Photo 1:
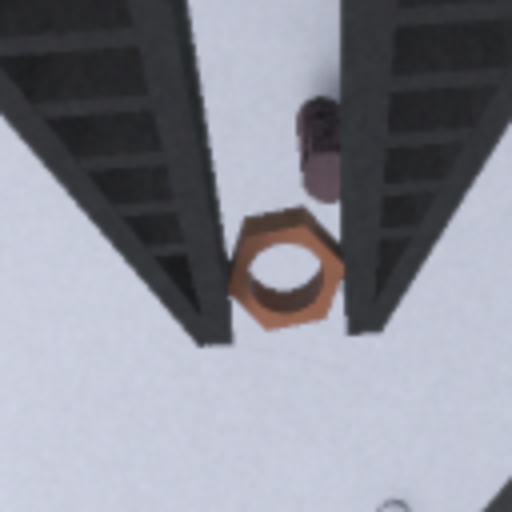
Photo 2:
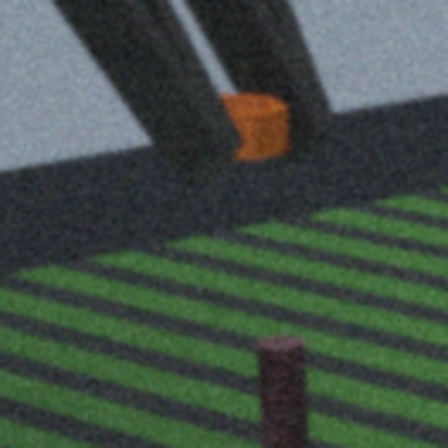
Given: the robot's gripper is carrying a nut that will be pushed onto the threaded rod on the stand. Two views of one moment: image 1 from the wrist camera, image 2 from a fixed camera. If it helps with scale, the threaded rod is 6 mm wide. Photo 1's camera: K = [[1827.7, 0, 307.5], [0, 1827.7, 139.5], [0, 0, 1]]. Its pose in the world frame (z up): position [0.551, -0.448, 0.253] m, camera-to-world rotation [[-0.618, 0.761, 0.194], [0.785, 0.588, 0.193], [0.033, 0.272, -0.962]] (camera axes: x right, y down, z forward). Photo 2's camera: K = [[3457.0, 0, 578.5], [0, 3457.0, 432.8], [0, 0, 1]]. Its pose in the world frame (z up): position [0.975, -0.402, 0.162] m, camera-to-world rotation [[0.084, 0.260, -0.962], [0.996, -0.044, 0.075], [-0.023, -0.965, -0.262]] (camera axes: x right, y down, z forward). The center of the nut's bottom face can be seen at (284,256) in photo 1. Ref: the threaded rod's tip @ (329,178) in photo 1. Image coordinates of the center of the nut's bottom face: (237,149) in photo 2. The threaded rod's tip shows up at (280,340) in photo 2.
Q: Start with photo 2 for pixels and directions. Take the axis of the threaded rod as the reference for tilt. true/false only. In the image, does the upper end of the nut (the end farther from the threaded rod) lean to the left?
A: false
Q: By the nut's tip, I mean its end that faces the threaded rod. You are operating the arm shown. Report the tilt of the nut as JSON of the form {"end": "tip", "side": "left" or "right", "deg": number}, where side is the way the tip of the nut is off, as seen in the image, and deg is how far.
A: {"end": "tip", "side": "left", "deg": 3}
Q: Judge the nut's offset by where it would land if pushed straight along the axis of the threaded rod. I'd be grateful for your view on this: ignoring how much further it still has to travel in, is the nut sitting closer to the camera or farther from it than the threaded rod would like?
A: closer
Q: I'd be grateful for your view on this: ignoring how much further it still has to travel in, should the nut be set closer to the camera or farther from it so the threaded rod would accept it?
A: farther
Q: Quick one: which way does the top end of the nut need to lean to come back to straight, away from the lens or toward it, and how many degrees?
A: Away from the lens, 3°
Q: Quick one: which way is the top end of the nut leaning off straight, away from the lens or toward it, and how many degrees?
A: Toward the lens, 3°
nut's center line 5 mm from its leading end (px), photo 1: (285,278)
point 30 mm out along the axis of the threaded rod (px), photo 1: (344,276)
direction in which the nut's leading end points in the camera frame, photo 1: [-0.04, -0.35, 0.93]
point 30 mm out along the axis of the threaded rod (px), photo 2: (268,79)
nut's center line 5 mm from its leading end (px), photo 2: (237,105)
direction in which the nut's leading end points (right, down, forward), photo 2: [-0.04, 0.95, 0.31]
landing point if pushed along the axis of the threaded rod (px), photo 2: (246,349)
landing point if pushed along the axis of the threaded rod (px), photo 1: (279,183)
